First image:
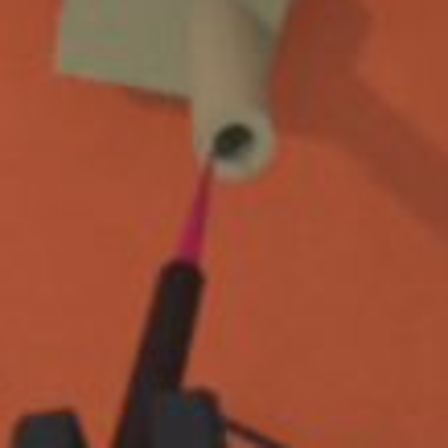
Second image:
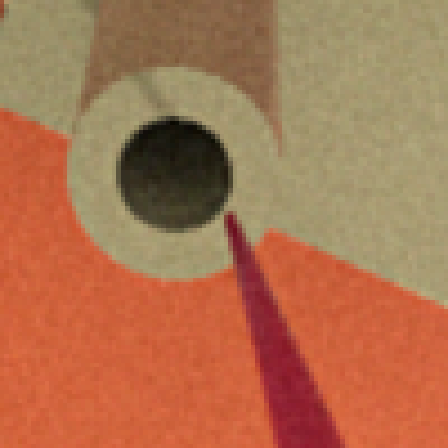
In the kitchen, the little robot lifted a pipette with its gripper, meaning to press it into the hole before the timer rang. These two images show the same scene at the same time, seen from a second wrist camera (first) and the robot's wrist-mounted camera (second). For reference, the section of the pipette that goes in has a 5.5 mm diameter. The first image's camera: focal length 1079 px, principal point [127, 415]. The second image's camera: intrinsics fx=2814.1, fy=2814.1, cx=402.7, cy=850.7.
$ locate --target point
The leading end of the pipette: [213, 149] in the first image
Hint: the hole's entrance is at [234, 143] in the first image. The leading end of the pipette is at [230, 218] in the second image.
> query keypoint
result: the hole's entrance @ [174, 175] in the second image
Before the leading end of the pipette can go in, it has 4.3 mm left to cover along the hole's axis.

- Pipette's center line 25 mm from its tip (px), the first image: [199, 207]
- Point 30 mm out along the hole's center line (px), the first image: [246, 224]
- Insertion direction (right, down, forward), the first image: [0.00, -0.68, 0.73]
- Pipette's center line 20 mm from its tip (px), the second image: [270, 332]
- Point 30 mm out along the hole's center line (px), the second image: [163, 300]
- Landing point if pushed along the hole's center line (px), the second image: [230, 201]
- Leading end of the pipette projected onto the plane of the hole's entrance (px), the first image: [212, 139]
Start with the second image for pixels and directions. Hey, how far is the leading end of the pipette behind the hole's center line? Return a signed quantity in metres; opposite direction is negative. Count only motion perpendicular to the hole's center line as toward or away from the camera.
0.0017
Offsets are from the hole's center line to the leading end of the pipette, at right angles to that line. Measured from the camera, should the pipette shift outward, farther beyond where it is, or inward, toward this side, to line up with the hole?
Inward
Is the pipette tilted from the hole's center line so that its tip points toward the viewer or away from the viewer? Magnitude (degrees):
Toward, 6 deg
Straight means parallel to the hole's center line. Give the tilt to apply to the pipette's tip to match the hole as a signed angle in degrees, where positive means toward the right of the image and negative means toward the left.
+9°
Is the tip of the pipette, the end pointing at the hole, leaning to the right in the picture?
No
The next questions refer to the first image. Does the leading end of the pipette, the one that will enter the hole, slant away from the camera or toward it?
away
